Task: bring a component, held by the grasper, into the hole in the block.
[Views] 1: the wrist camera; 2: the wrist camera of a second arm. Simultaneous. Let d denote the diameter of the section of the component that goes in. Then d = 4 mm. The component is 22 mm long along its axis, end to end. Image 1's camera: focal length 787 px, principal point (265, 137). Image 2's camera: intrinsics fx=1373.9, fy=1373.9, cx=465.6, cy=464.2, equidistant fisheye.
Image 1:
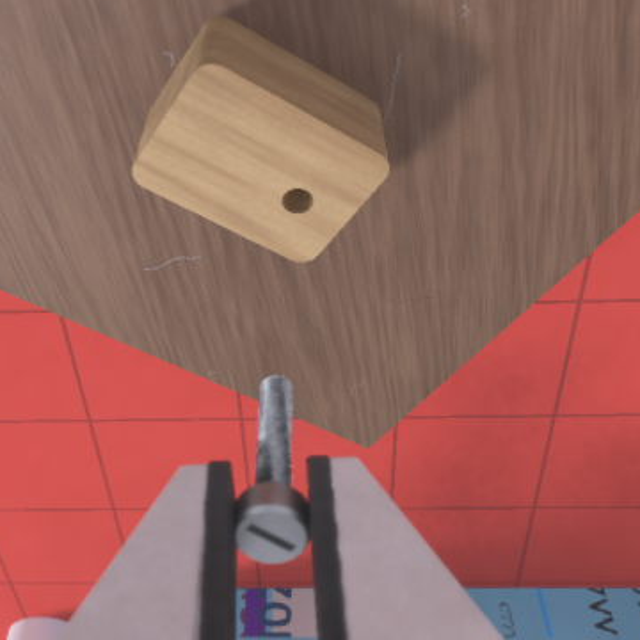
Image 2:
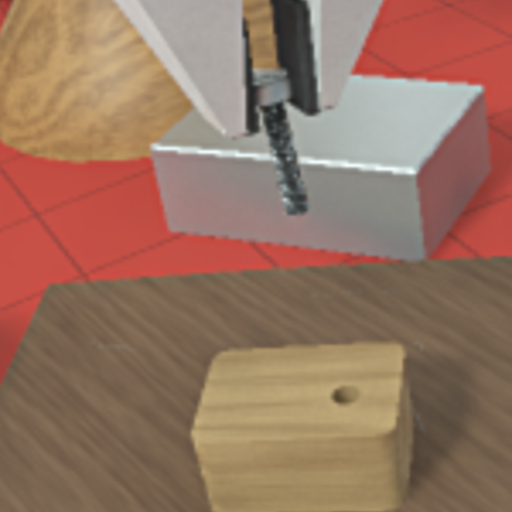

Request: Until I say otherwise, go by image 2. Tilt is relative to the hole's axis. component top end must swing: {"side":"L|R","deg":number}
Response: {"side":"R","deg":4.2}
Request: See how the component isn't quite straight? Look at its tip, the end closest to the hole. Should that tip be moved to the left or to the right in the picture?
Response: Left
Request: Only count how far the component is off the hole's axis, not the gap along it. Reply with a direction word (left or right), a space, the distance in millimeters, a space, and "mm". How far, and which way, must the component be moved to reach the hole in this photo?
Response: right 3 mm
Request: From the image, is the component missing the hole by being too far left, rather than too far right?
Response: Yes
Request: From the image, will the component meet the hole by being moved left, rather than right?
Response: No
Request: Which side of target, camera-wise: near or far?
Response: Near.
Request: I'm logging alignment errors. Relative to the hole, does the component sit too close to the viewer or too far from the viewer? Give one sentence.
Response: It sits too close to the viewer.
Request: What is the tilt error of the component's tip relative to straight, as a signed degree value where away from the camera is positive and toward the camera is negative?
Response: -10.4°
